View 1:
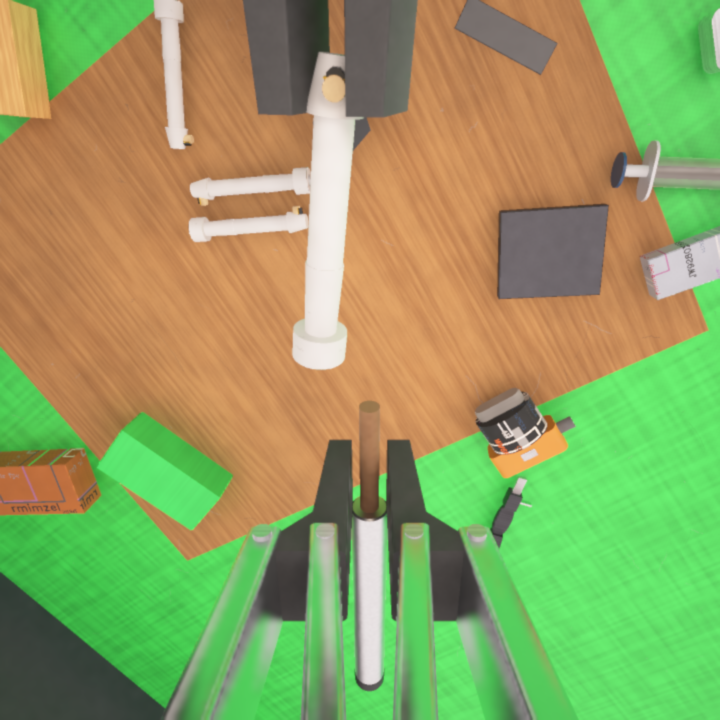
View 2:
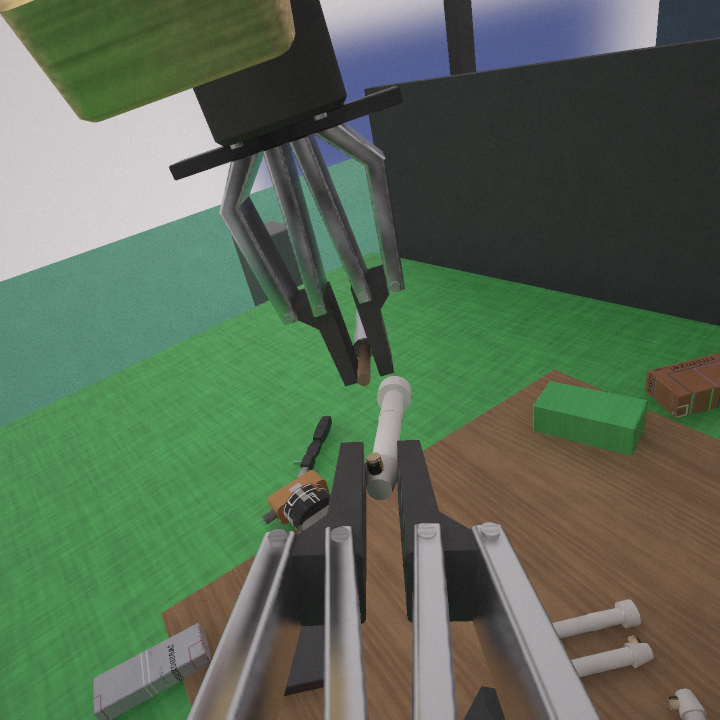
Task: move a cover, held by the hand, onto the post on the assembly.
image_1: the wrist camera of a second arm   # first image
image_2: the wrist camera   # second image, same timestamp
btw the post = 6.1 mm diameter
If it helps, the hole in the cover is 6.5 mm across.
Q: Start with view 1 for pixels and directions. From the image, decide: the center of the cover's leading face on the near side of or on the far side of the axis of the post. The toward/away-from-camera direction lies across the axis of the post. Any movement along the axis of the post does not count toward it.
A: Far side

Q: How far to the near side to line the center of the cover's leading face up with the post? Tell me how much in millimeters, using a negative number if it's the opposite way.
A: 3

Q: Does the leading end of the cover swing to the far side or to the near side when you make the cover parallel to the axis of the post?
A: Near side

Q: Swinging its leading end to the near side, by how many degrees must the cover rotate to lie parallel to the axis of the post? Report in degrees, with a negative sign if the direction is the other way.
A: 2

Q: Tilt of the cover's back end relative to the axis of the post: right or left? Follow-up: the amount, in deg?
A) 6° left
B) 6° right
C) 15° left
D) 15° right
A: B
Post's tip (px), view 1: [369, 406]
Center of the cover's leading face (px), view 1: [318, 355]
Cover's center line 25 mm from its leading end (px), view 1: [324, 269]
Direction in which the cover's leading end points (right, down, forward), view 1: [-0.11, 0.83, 0.54]
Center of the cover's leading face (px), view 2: [395, 390]
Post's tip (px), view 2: [363, 380]
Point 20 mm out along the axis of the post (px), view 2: [363, 399]
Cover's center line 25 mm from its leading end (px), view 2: [390, 418]
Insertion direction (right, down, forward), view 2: [0.00, -0.40, 0.92]
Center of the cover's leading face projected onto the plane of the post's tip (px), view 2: [393, 375]
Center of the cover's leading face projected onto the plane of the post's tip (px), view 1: [321, 402]

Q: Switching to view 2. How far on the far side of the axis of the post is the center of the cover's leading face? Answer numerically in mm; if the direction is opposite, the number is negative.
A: -2

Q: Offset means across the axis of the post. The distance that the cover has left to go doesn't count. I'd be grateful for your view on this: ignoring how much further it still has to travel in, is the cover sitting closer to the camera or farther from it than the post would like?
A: closer

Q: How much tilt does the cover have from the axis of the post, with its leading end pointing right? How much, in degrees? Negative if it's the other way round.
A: 7
